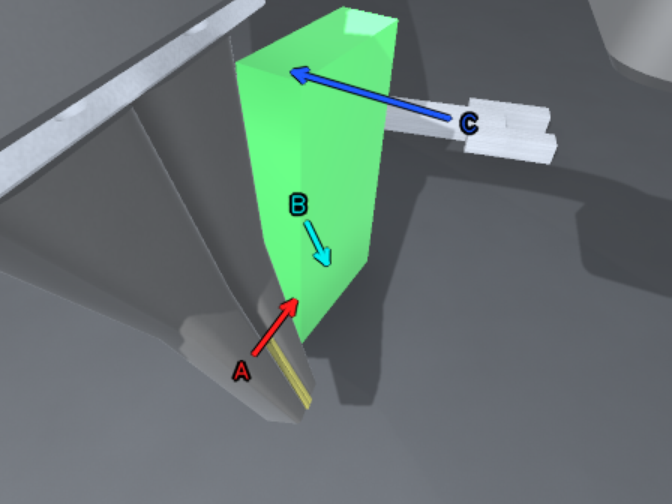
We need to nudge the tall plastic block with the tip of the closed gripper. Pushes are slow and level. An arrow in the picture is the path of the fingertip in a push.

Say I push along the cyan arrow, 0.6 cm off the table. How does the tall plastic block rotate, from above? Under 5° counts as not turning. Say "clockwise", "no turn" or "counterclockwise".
clockwise
